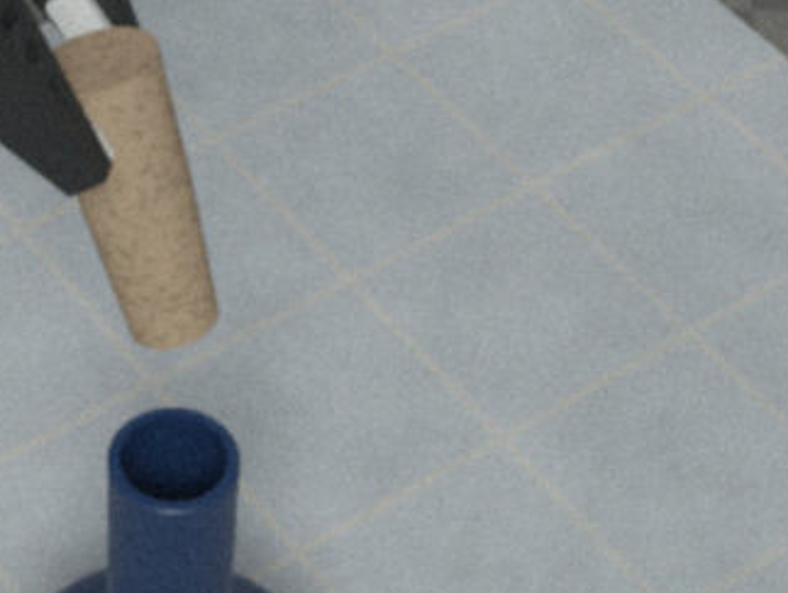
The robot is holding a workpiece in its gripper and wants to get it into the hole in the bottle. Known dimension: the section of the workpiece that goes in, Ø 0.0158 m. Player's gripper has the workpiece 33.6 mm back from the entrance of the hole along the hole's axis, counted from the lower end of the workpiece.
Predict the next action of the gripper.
Swing the workpiece's back end 15° right and 13° toward the camera, pivoting on its leading end. Shift the workpiece 0.6 mm right and 0.9 mm away from the camera. Then push it straight in.
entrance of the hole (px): (173, 458)
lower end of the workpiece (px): (174, 320)
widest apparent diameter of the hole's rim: 108 px
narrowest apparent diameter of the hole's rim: 86 px
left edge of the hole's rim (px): (119, 456)
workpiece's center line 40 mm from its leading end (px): (103, 85)
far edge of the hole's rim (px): (175, 415)
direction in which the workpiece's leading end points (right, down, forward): [0.25, 0.78, 0.58]
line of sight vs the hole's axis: 37°
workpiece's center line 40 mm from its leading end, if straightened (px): (180, 120)
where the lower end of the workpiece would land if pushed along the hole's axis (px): (169, 462)
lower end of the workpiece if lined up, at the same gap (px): (178, 316)
